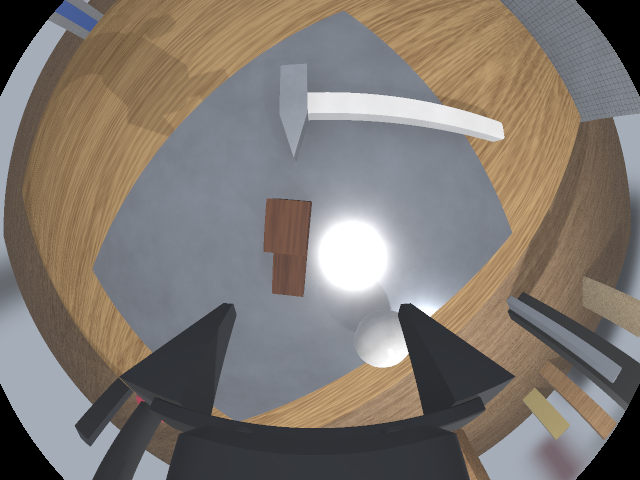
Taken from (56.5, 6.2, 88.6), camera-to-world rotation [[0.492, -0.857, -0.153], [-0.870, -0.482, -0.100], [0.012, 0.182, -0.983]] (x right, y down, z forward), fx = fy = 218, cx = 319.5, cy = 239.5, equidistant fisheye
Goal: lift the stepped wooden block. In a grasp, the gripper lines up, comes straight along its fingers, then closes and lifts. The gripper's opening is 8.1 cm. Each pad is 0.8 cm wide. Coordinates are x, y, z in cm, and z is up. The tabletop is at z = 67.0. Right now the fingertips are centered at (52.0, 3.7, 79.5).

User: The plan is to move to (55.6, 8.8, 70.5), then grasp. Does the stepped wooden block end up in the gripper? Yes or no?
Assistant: Yes

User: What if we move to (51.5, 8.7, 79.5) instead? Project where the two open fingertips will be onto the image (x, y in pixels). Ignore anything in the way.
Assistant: (155, 266) and (302, 272)

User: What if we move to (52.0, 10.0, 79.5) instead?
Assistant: (143, 246) and (283, 248)

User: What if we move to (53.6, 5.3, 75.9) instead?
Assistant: (242, 249) and (373, 250)

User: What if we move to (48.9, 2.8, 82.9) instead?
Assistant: (210, 399) and (393, 405)
